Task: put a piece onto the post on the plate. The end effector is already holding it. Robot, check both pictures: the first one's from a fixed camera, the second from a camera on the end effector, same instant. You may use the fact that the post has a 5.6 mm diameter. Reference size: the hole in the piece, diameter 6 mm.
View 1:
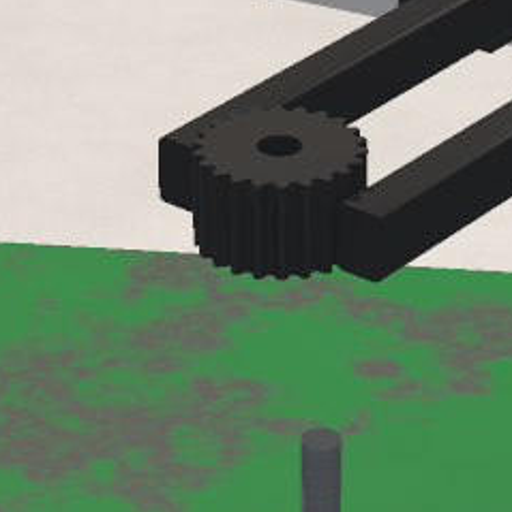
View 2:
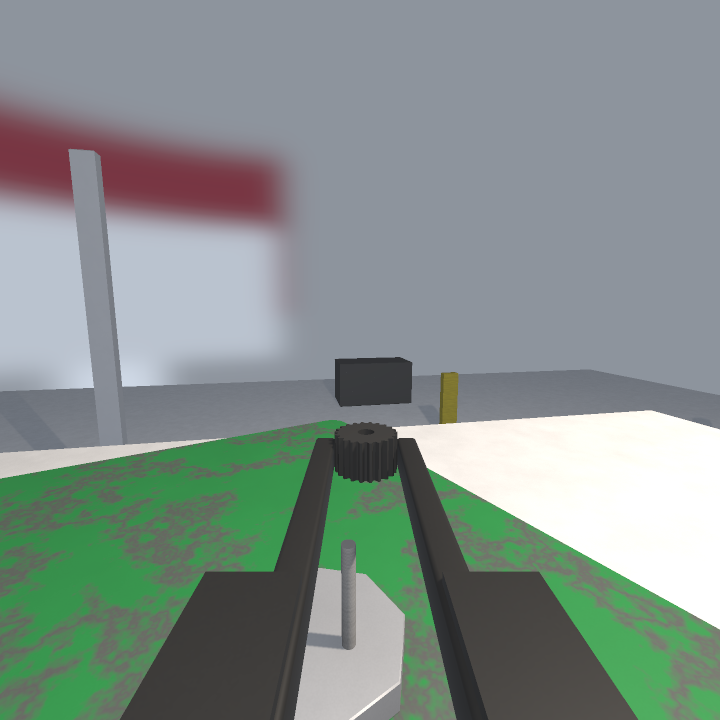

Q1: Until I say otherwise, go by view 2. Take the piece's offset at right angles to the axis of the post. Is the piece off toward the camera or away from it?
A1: away
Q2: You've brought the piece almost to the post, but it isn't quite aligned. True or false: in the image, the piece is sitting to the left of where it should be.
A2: False
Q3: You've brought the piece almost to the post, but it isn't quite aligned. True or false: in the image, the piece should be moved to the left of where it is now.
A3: True
